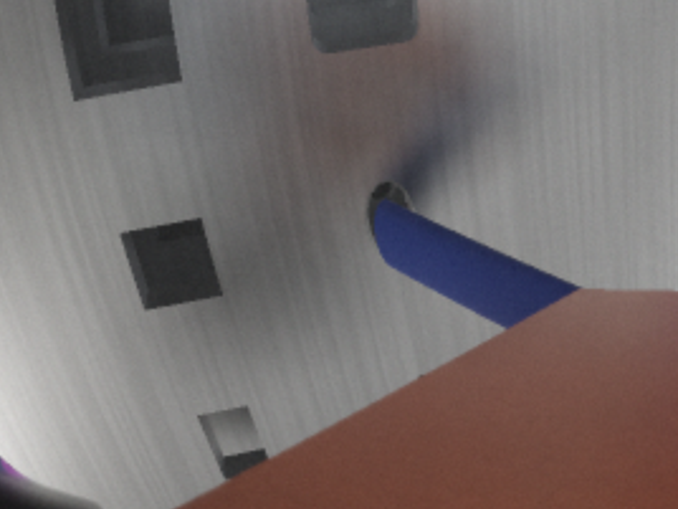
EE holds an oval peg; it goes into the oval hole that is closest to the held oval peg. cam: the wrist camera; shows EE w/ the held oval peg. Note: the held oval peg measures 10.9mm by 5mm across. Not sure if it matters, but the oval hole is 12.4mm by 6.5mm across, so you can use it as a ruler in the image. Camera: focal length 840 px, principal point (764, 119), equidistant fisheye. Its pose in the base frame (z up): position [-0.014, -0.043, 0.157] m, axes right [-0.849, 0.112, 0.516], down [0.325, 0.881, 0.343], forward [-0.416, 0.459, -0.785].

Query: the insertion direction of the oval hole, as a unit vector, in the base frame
[0.00, 0.00, -1.00]

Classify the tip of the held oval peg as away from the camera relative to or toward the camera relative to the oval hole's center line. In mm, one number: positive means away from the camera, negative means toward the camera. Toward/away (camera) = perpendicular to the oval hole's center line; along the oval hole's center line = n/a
0

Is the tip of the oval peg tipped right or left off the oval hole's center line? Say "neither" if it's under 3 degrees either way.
Left

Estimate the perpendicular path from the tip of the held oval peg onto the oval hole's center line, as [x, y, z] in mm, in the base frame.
[-0.7, -0.3, 0.0]

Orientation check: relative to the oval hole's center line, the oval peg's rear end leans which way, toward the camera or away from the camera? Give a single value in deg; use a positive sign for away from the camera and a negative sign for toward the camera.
+2.6

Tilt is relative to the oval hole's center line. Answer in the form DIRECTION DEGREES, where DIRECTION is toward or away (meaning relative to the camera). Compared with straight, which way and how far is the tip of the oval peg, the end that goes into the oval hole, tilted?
toward 2.6

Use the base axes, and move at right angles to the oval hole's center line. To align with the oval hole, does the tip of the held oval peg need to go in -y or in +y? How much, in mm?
0 mm

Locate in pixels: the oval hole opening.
(391, 223)

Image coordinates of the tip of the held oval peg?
(390, 234)

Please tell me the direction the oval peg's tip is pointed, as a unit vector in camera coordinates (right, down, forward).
[-0.86, -0.21, 0.46]

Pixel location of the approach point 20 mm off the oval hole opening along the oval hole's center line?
(415, 296)

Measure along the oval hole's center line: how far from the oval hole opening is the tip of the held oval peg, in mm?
2 mm

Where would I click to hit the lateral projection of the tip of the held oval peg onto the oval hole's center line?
(394, 230)

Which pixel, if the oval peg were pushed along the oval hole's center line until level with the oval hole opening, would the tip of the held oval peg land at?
(387, 226)
